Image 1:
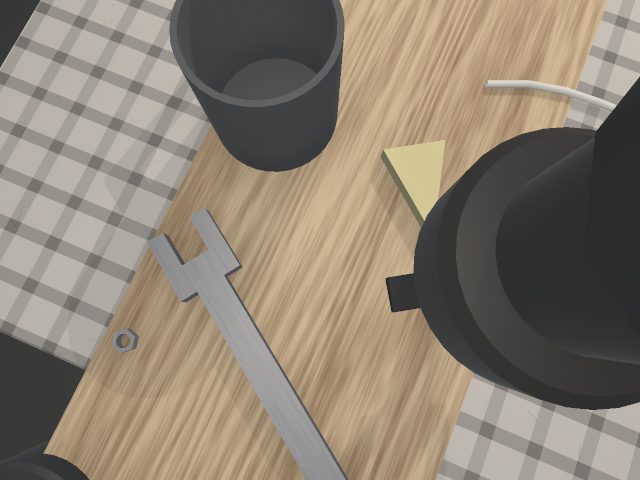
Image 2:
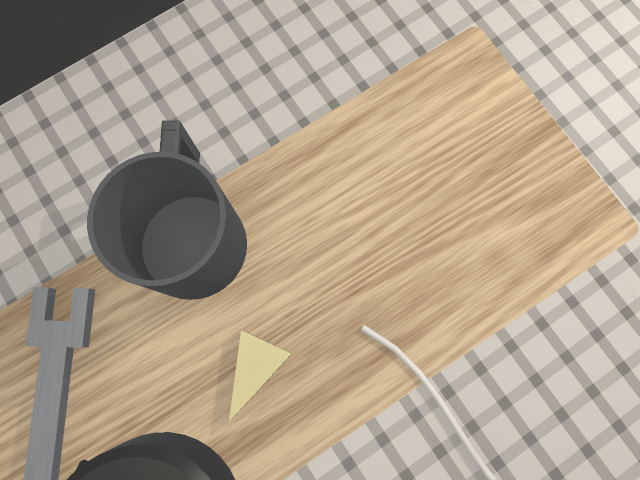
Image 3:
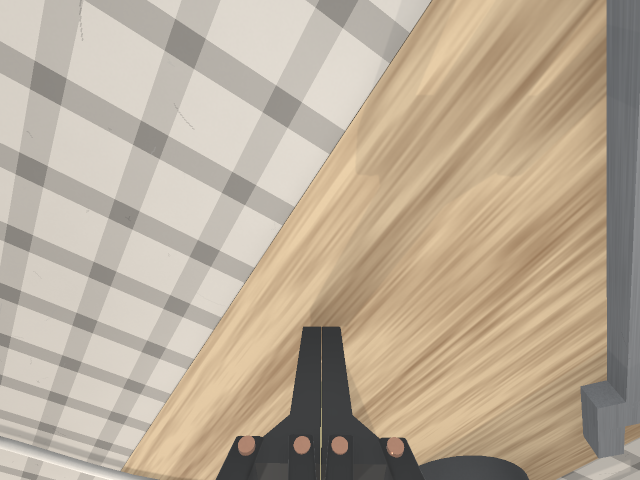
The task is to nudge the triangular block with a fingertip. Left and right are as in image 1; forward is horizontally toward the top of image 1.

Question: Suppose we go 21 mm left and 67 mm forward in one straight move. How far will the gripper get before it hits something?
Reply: About 30 mm
